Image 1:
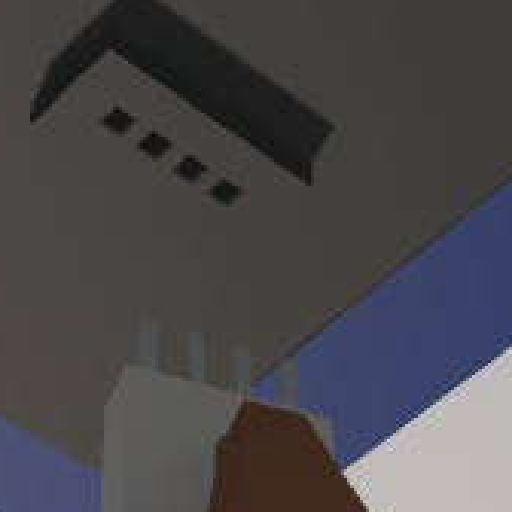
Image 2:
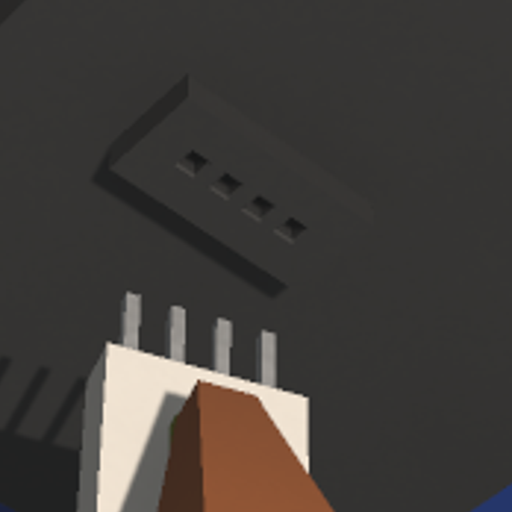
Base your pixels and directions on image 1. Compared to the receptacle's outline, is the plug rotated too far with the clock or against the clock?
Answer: against

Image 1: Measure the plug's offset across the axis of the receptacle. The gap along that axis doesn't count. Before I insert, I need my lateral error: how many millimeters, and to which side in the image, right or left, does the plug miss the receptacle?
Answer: 3.6 mm, right

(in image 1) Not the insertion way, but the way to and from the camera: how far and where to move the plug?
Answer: 3.0 mm closer to the camera

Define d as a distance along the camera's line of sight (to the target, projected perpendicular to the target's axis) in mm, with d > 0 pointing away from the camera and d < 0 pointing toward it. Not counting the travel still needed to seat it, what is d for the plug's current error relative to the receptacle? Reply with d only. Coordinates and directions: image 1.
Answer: 3.0
